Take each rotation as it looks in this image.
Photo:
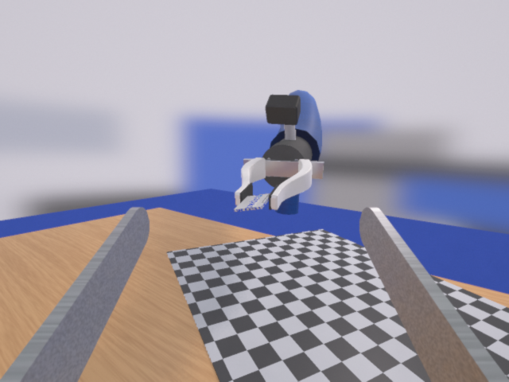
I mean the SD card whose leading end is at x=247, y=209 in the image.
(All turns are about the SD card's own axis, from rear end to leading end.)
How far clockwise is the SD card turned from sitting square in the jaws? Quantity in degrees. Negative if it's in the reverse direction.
-12
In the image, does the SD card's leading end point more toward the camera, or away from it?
Toward
